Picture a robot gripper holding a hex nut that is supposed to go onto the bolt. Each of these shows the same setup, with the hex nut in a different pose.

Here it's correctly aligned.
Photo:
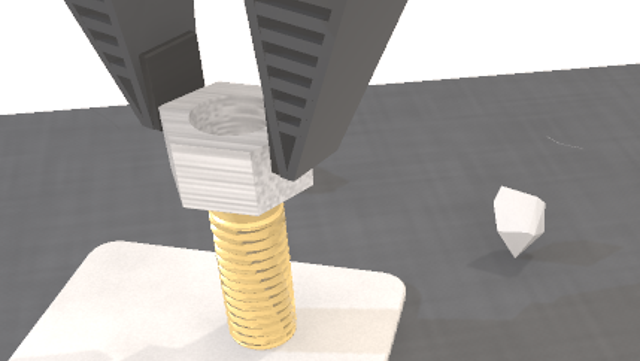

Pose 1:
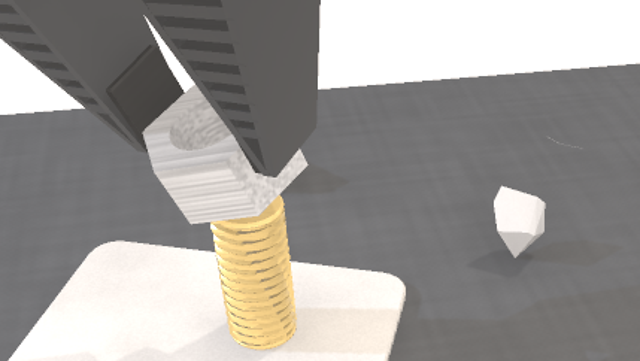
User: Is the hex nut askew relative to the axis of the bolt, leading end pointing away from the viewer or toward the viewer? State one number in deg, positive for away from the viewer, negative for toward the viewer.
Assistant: 5
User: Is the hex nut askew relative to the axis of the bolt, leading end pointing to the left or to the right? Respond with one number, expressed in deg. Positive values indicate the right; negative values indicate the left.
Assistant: 19
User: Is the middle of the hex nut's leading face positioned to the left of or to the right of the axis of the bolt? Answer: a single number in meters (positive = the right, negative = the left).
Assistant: 0.0000

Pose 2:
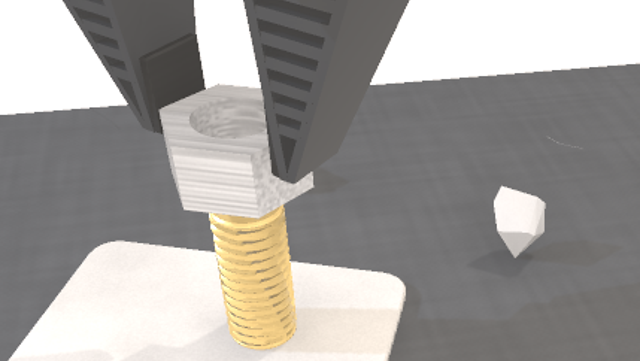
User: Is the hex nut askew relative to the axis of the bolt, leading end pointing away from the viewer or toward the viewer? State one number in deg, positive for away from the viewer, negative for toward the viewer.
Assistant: 0
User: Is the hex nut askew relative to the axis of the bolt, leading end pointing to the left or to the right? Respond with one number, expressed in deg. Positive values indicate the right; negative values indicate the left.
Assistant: 0
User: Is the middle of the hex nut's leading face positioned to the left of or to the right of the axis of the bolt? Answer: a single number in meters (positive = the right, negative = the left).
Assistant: 0.0000

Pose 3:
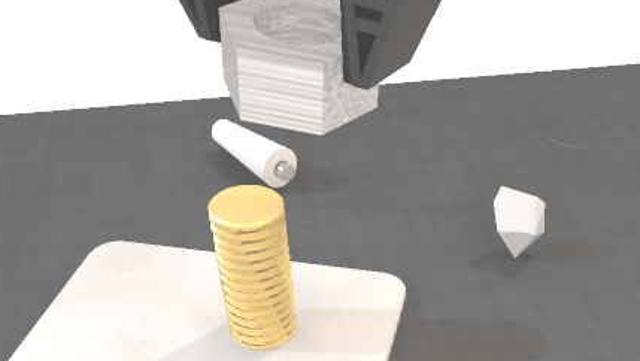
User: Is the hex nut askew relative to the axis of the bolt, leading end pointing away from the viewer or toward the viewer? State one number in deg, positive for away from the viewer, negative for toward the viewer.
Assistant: 4
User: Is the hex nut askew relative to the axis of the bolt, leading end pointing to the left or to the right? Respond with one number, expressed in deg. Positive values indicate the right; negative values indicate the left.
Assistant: -4
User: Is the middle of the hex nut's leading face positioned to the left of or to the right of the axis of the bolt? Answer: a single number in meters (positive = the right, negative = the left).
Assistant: 0.0161

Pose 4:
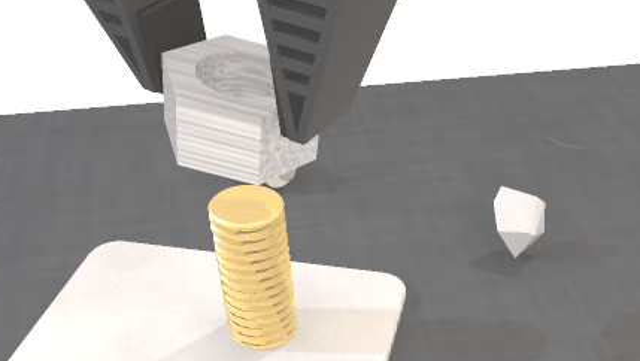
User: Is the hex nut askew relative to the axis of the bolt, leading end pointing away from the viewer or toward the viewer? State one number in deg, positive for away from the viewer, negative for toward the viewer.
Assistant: 4
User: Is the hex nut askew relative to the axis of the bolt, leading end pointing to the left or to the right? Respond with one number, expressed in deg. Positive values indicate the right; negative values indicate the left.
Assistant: -9
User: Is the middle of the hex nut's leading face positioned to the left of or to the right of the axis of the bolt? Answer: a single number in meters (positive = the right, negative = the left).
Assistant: 0.0009

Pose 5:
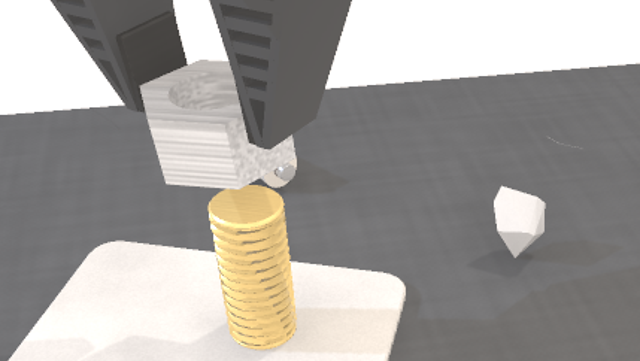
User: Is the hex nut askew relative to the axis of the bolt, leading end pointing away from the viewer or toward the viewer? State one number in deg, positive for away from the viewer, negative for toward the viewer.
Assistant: -1
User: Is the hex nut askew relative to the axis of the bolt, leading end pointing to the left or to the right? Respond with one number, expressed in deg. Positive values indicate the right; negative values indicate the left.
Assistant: 3
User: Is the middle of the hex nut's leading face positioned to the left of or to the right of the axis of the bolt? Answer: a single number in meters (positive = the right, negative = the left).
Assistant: -0.0030

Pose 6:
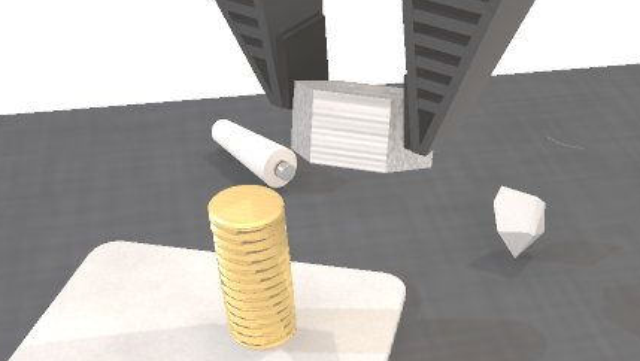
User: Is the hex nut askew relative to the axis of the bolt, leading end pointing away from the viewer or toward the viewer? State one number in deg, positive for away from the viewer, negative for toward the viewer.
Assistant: -20
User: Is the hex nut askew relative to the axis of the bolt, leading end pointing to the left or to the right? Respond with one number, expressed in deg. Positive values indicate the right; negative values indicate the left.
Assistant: -8
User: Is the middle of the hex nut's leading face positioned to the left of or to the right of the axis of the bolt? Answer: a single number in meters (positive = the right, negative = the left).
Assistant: 0.0304

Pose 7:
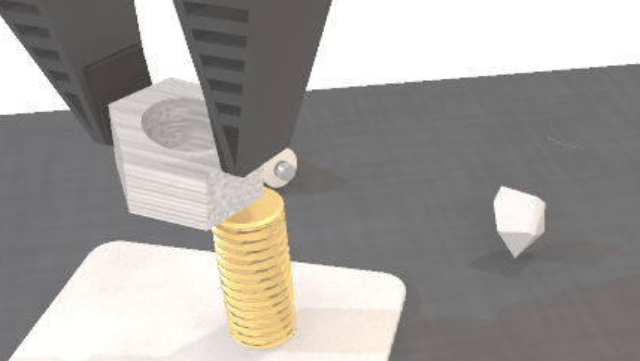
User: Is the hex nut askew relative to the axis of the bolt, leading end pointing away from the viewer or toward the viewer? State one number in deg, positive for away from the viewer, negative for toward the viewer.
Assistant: 10
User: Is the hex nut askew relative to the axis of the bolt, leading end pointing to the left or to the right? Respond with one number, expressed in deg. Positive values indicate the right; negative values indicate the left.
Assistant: -7
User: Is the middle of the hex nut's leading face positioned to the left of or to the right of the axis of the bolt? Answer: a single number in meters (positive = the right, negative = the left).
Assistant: -0.0127
